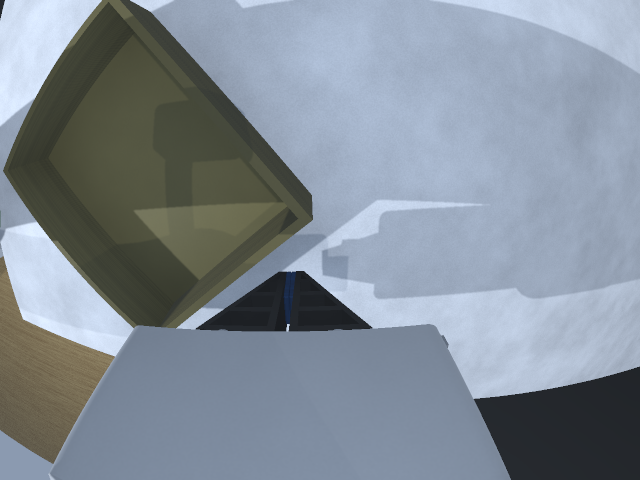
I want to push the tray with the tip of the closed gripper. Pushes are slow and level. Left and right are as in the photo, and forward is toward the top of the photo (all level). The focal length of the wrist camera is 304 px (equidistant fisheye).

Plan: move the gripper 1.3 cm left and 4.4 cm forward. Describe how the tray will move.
It slides, and turns counterclockwise by about 15° (seen from above).

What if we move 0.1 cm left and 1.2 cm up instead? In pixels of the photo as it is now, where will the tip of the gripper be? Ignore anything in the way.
(289, 298)
